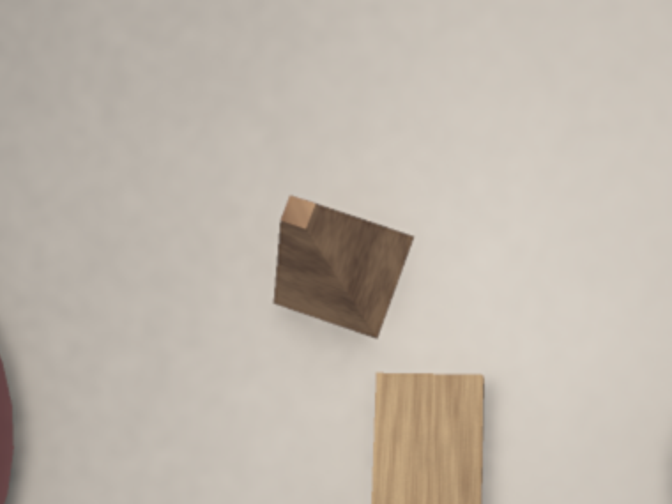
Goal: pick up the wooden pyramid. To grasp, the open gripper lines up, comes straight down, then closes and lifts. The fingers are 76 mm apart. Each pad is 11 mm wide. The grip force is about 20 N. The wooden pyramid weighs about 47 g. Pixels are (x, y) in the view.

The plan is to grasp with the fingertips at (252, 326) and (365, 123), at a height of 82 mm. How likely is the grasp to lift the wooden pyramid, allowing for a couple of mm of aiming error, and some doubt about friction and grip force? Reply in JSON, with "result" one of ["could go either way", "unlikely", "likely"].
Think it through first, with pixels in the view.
Way in: clear.
The fingers overlap it by 14 mm from their tips.
Width at the pads: 14 mm
Once gripped, the pads press on it about 10° from head-on.
Weight: about 47 g
Center of mass: (332, 255), 2 mm horizontally from the middle of where it's gripped
The pads can hold that.
Answer: {"result": "likely"}
